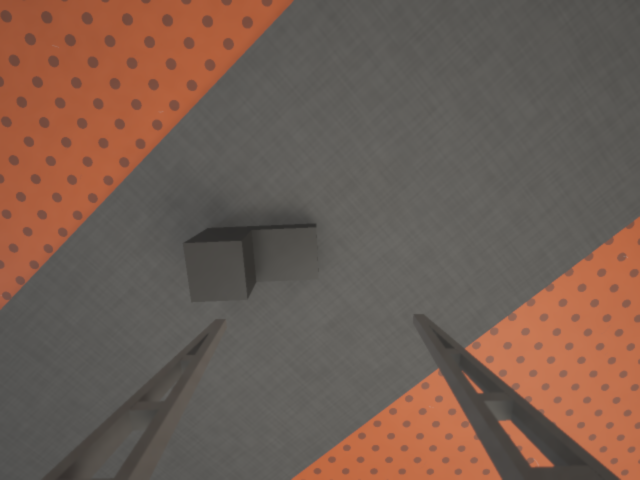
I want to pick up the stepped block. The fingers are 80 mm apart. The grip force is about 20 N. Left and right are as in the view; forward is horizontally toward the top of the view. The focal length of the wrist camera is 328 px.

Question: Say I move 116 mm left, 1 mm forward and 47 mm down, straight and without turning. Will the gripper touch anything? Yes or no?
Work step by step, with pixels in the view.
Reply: Path of the gripper's tip: (319, 320) to (112, 281)
Height above the table: 98 mm to 51 mm
Nothing is in the way.
Answer: No

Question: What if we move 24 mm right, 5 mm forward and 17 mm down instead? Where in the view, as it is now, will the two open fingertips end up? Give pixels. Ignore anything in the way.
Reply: (284, 296) and (452, 292)

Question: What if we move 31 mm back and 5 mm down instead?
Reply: (233, 379) and (405, 375)
